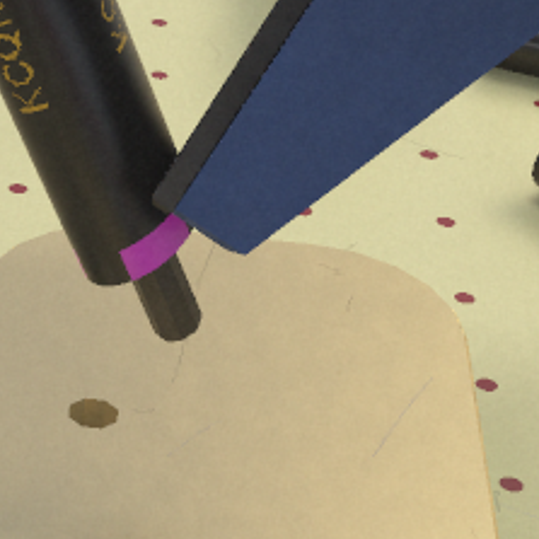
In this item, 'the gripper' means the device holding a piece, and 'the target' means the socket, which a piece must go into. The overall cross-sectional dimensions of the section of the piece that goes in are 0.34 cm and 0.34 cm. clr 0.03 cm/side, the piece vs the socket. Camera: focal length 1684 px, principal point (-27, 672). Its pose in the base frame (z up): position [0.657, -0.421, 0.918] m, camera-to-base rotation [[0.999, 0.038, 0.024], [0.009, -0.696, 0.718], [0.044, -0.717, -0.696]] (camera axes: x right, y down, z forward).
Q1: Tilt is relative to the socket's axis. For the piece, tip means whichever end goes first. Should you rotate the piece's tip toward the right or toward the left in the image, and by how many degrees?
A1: Toward the left, 27°
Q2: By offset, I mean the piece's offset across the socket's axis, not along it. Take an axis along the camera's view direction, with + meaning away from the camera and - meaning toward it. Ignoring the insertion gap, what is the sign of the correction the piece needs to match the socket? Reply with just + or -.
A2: +
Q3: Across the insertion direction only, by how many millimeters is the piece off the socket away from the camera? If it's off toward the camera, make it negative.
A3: -4 mm
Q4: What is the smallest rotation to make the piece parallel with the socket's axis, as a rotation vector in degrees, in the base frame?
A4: [1, 27, 0]
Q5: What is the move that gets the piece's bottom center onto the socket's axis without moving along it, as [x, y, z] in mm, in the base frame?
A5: [-5.2, 4.5, 0.0]
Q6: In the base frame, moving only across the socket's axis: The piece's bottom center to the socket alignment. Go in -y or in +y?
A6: +y
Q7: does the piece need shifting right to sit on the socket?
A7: no
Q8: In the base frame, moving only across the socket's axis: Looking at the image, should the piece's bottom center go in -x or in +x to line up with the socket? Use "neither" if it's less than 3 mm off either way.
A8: -x
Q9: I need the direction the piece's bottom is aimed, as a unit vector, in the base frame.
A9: [0.46, -0.02, -0.89]
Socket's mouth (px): (93, 413)
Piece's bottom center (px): (180, 329)
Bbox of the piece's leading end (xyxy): [161, 315, 200, 342]
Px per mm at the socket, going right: 12.6
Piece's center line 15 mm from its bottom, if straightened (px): (209, 135)
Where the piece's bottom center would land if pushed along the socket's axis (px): (162, 450)
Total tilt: 27°
